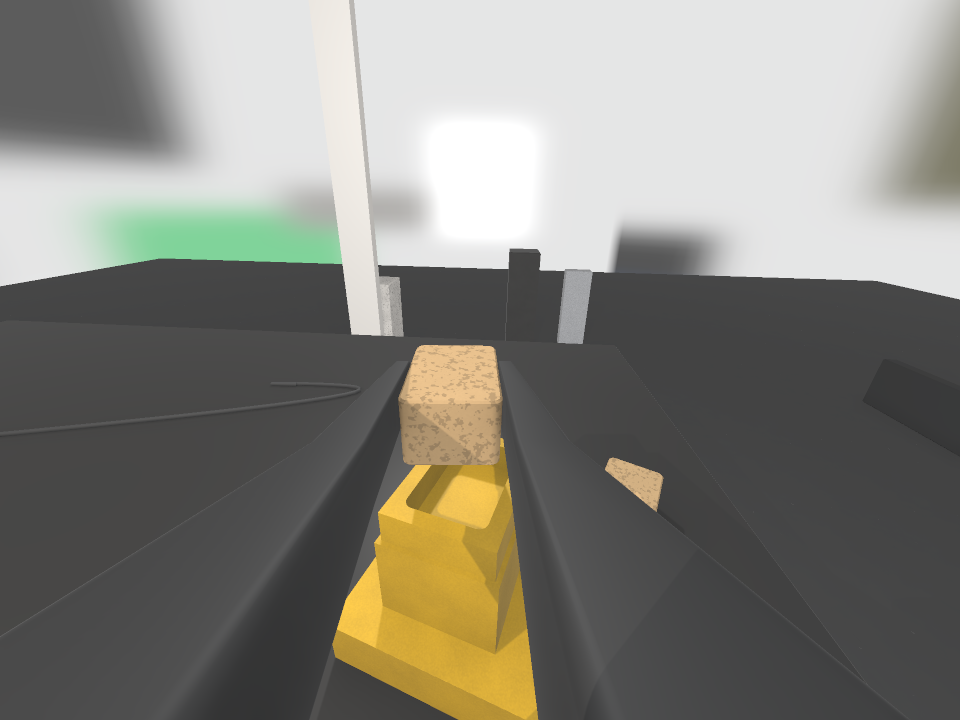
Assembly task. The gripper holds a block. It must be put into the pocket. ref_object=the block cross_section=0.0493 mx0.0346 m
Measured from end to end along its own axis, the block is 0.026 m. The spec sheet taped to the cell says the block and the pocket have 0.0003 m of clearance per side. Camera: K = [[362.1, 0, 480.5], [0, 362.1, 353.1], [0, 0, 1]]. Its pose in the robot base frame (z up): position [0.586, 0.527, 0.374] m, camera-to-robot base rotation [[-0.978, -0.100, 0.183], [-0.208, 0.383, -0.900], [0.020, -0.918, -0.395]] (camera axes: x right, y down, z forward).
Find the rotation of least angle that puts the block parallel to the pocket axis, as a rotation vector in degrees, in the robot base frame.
[0, 0, 0]
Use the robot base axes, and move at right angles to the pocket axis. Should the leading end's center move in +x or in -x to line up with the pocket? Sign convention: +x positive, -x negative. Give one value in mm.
-5
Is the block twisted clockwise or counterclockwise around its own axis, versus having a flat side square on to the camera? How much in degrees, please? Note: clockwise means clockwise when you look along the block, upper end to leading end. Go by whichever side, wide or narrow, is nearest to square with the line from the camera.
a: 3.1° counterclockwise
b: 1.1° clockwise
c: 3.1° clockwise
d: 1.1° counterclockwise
c
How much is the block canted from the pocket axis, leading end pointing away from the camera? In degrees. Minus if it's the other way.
0.0
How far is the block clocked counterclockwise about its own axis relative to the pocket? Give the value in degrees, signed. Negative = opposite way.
21.4
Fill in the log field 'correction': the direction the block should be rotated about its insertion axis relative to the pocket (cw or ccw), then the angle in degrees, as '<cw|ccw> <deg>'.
cw 21.4
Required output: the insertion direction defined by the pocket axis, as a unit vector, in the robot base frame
[0.00, 0.00, -1.00]
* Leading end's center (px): (454, 425)
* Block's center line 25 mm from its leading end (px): (453, 371)
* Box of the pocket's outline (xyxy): [402, 435, 519, 532]
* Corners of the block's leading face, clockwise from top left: (421, 396), (491, 397), (497, 465), (404, 464)
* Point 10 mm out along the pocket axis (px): (466, 457)
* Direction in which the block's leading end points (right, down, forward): [-0.02, 0.92, 0.40]
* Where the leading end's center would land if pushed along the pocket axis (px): (454, 475)
